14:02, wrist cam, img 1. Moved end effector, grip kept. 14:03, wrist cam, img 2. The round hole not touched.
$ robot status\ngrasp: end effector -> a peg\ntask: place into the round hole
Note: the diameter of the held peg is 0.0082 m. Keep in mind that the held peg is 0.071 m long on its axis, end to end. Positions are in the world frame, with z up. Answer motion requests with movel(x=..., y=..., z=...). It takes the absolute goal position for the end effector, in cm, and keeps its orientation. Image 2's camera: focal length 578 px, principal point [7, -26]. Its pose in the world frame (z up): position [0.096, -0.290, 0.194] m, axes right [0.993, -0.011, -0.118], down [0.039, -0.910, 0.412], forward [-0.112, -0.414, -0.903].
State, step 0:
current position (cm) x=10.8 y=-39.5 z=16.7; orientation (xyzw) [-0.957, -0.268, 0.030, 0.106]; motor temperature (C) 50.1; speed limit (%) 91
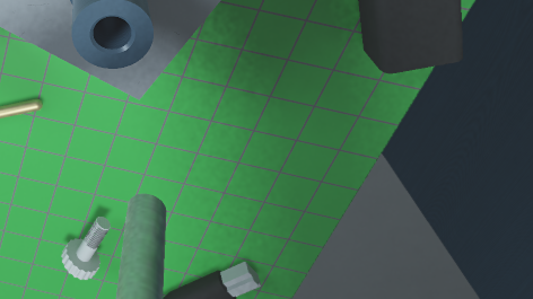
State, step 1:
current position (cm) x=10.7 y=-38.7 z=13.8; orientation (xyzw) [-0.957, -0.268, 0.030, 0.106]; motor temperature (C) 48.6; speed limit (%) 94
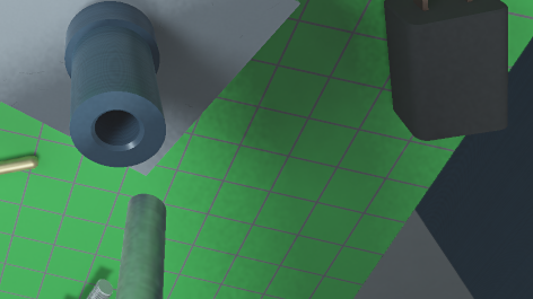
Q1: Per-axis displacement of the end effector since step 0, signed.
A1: x=-0.1 y=0.8 z=-2.9
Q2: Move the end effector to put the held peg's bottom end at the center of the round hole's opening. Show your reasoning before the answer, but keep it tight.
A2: Now at x=10.7 y=-38.7 z=13.8
Move by x=-0.7 y=1.2 z=-1.0
x: 10.7 - 0.7 = 10.0
y: -38.7 + 1.2 = -37.5
z: 13.8 - 1.0 = 12.8
Answer: movel(x=10.0, y=-37.5, z=12.8)
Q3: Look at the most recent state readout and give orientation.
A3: [-0.957, -0.268, 0.030, 0.106]
